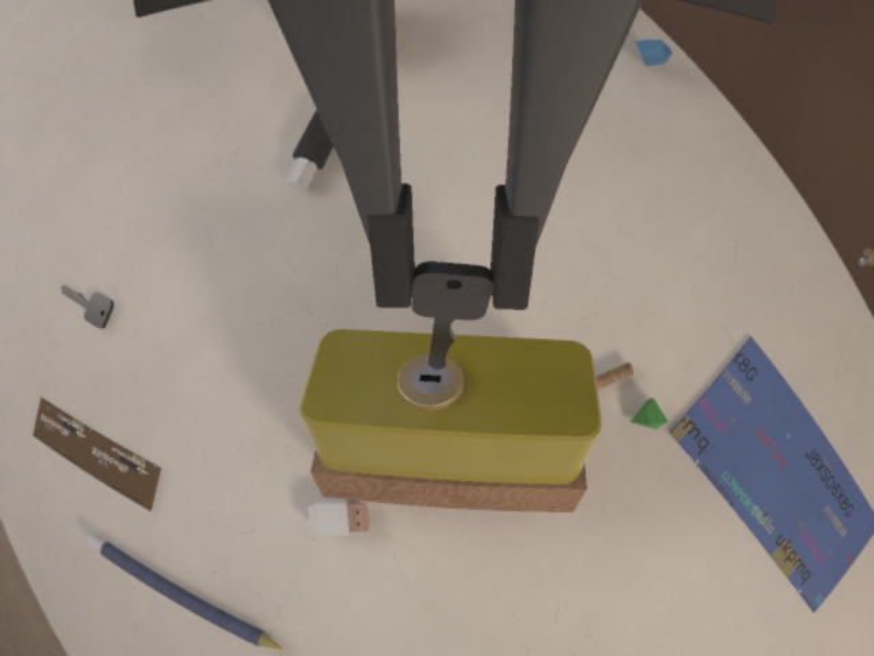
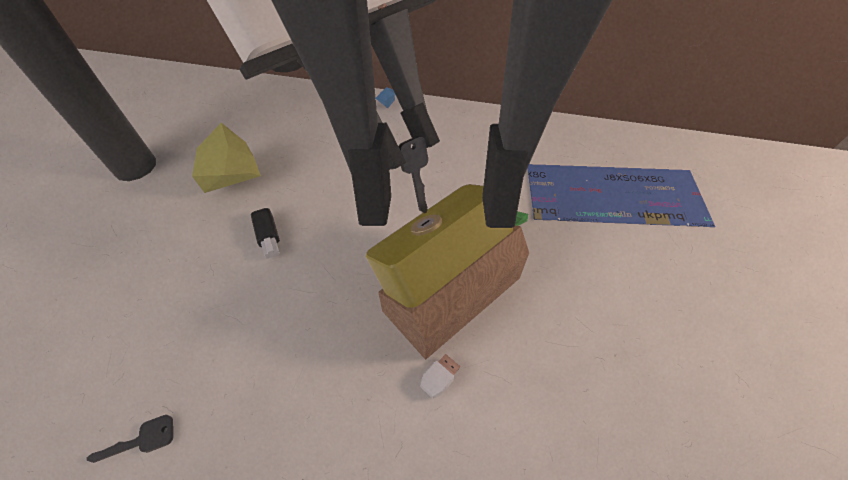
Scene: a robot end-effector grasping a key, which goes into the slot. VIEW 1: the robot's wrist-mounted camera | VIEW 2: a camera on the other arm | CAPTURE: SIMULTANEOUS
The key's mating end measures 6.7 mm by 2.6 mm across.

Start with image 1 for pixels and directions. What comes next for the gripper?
Swing the key's rear end 5° left and 12° farther from the camera, pivoting on its tip. Roll it 3° clockwise, as seen from its rear end. Move the key 2.7 mm left. Then slide it straight in.
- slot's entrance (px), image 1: (430, 378)
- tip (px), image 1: (437, 366)
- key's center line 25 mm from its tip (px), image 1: (445, 326)
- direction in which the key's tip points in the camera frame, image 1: [-0.08, 0.51, 0.85]
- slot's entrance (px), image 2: (425, 223)
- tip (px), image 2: (424, 212)
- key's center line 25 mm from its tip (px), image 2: (418, 179)
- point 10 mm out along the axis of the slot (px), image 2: (420, 210)
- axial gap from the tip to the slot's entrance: 6.8 mm
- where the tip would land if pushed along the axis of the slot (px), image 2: (428, 220)
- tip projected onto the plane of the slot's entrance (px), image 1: (438, 378)

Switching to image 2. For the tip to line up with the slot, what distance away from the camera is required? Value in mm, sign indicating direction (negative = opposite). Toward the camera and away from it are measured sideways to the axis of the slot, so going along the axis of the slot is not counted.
-1.3

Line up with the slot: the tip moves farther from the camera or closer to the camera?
closer

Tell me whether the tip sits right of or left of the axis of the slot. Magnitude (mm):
2.3 mm right
